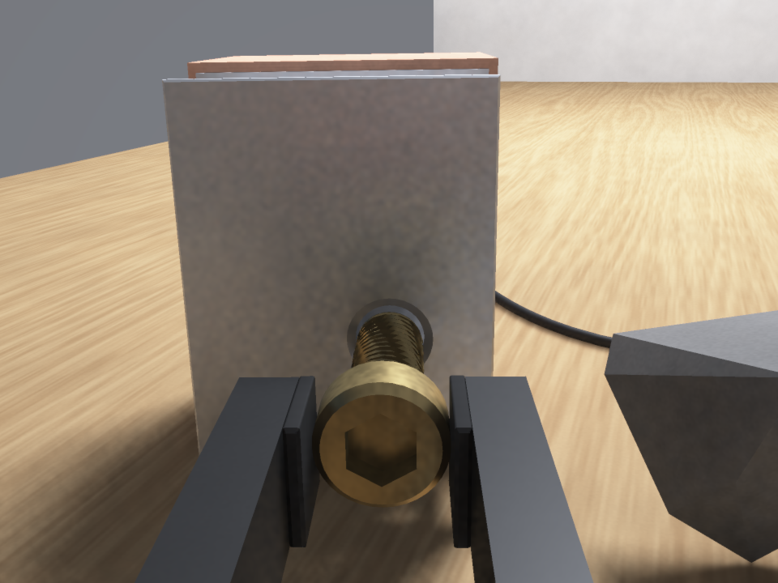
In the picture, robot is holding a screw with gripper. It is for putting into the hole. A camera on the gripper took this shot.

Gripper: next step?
It's lined up and straight, so slide it straight in.
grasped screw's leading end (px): (389, 341)
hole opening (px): (389, 339)
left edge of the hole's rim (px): (355, 336)
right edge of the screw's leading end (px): (421, 344)
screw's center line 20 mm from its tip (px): (385, 388)
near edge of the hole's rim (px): (392, 307)
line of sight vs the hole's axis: 21 degrees
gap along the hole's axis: 1.2 mm
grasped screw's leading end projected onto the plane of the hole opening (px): (389, 339)
